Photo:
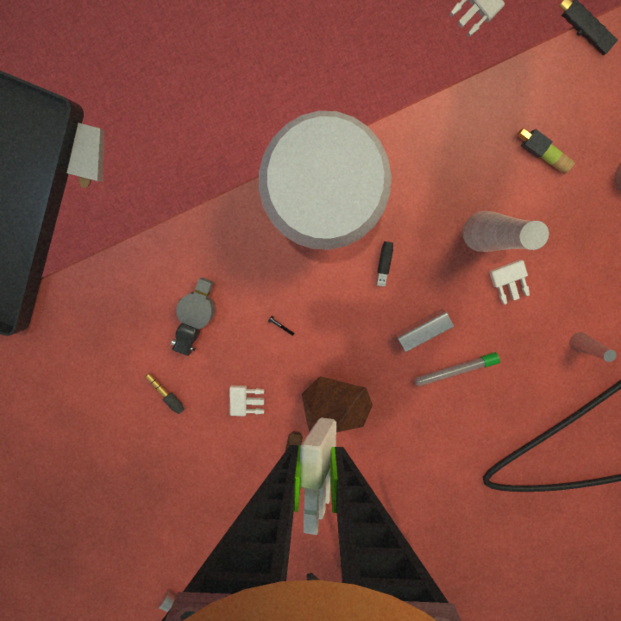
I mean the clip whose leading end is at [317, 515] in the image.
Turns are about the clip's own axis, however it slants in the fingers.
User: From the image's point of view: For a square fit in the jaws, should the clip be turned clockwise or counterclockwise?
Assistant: counterclockwise
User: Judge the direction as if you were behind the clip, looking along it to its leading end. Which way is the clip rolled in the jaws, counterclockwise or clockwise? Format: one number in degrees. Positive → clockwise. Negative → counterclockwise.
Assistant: 12.7
